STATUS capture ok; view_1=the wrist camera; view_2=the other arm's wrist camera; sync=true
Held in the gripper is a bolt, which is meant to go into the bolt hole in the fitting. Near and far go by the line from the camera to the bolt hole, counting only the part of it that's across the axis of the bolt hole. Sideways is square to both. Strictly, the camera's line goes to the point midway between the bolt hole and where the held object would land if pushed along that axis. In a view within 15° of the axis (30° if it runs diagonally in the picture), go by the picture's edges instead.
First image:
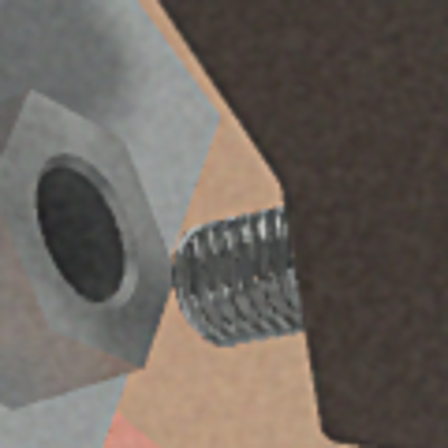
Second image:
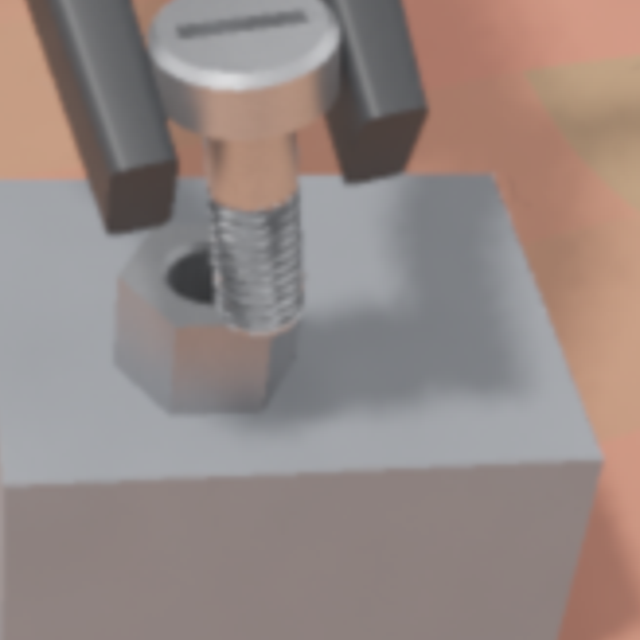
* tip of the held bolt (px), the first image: x=209, y=286
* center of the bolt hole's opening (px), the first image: x=88, y=231
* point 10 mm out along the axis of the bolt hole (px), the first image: x=193, y=194
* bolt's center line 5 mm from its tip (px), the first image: x=258, y=276
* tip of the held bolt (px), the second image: x=261, y=308
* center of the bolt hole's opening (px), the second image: x=212, y=273
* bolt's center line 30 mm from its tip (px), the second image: x=246, y=81
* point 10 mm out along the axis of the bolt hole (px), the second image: x=218, y=202
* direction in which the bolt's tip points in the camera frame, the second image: [0.02, 0.69, 0.72]
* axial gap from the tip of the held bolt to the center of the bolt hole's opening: 0.31 cm
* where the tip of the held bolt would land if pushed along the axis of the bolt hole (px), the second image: x=259, y=330
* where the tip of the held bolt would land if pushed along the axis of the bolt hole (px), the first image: x=179, y=297
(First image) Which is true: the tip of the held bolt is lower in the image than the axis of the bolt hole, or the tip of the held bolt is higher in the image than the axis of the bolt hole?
lower
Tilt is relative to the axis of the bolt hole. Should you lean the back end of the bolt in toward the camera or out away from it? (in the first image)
away
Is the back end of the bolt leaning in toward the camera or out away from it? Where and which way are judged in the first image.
toward
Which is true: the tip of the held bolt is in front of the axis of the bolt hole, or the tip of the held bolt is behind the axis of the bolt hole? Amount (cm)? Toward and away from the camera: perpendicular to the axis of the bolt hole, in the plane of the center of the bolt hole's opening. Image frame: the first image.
behind, 0.88 cm
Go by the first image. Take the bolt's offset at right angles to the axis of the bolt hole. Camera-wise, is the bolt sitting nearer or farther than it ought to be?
farther
